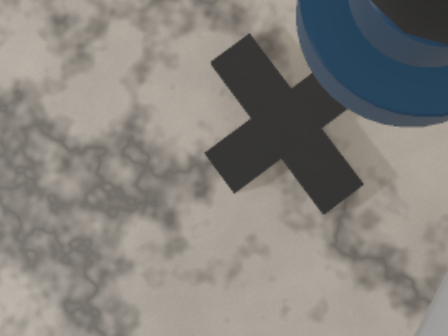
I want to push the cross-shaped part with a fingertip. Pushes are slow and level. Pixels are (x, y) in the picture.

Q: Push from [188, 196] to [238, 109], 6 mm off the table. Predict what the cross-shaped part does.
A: It slides, and turns clockwise by about 20° (seen from above).
